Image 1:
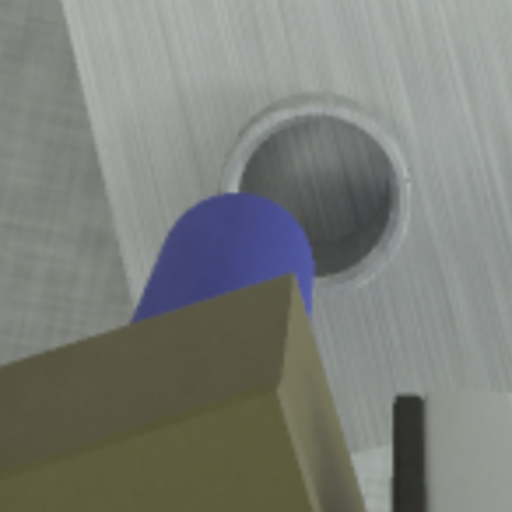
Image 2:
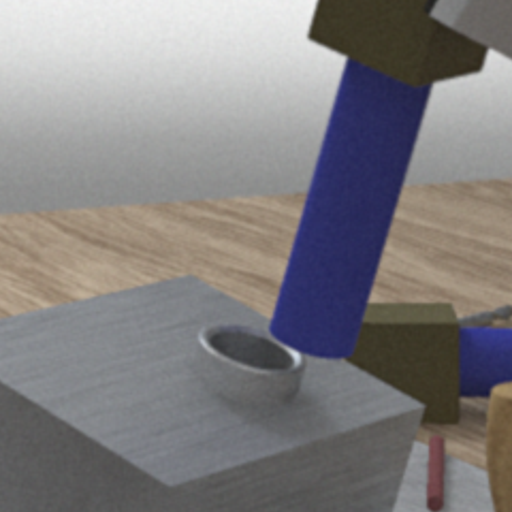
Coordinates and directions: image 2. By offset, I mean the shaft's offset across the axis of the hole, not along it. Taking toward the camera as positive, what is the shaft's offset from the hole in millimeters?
1.8 mm
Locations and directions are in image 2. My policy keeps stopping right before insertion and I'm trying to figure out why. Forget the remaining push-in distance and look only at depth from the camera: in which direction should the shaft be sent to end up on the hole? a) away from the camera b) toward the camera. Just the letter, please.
a
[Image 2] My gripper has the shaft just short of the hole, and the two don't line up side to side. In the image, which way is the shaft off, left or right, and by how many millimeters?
Right, 11.9 mm
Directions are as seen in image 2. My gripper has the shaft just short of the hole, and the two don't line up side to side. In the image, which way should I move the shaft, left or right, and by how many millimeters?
Left, 11.9 mm
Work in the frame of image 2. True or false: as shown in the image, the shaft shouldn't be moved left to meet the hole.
False
